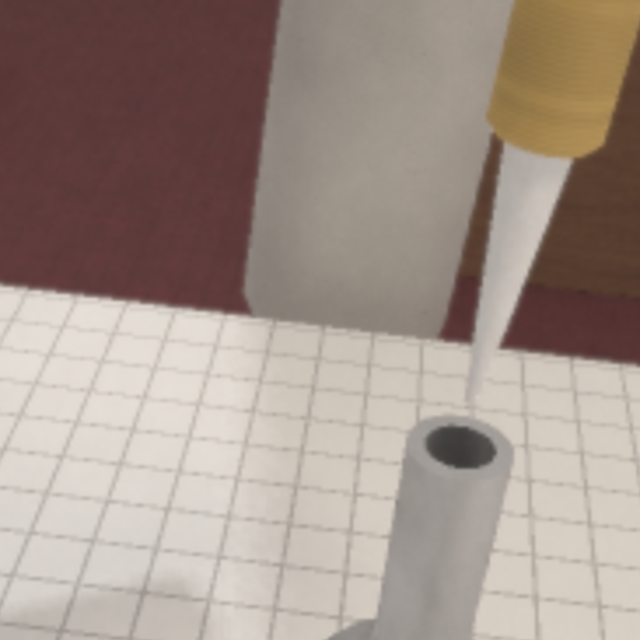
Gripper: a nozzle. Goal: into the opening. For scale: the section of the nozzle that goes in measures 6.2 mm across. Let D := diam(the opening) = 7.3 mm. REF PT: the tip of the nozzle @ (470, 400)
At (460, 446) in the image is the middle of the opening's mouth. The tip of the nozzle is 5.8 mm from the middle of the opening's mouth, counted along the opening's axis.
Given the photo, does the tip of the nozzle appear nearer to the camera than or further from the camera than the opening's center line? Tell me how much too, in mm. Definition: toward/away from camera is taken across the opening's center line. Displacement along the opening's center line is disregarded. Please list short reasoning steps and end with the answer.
Bottom at (470, 400), opening at (460, 446)
Gap along the axis ≈ 5.8 mm
Pushed straight in, it lands at (460, 447)
Its miss has a component of 0.5 px nearer to the camera
Scale that way ≈ 5.77 px/mm
Offset = 0.5 / 5.77 = 0.1 mm
Final answer: nearer, 0.1 mm

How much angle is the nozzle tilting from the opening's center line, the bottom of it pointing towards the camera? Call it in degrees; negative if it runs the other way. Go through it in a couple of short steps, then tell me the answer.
If it were straight, the nozzle would be seen about 56° from end-on
It's seen about 60° from end-on
Its rear end leans 60 - 56 = 4° further from the camera, so its bottom points nearer to the camera
Final answer: 4

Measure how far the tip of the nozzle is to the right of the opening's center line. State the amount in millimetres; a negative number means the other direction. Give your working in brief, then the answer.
Bottom at (470, 400), opening at (460, 446)
Gap along the axis ≈ 5.8 mm
Pushed straight in, it lands at (460, 447)
Its miss has a component of 0.5 px to the right
Scale that way ≈ 9.88 px/mm
Offset = 0.5 / 9.88 = 0.1 mm
Final answer: 0.1

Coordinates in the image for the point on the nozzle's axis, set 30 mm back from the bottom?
(553, 97)

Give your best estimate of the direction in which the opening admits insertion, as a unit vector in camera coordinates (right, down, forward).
[-0.09, 0.75, 0.66]
